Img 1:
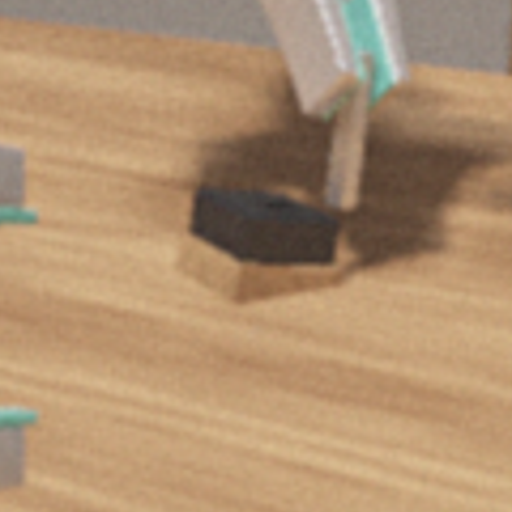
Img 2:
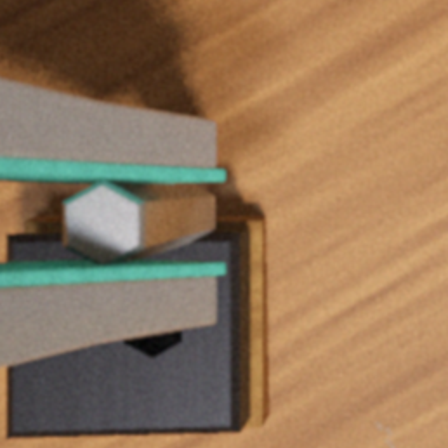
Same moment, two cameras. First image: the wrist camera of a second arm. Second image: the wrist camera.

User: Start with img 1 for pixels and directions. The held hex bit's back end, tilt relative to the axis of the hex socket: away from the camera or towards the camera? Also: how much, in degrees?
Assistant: 1° towards
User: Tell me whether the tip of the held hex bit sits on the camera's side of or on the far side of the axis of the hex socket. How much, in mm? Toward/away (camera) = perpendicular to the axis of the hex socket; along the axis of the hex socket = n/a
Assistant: 3.5 mm to the far side
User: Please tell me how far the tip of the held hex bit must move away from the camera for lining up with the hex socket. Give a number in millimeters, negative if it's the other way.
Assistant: -3.5
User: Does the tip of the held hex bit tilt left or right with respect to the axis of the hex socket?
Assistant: Right
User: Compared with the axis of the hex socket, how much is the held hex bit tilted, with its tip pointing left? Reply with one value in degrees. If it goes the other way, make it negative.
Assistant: -2
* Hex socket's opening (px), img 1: (279, 206)
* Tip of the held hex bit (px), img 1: (340, 206)
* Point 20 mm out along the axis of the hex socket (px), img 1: (293, 114)
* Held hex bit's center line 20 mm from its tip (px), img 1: (351, 115)
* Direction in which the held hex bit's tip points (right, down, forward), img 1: [-0.13, 0.95, 0.28]
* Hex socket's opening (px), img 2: (152, 325)
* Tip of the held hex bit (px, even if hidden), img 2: (187, 211)
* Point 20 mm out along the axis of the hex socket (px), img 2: (104, 347)
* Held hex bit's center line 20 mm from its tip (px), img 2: (144, 218)
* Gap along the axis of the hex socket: 1.5 mm
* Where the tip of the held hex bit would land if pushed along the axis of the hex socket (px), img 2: (189, 212)
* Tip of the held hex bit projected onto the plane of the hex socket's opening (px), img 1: (338, 212)
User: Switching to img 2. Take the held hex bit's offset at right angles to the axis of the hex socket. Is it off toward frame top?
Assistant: Yes
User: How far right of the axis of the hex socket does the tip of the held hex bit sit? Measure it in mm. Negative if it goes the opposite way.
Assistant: 4.1
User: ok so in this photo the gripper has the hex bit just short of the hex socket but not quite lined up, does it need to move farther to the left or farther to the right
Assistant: farther to the left
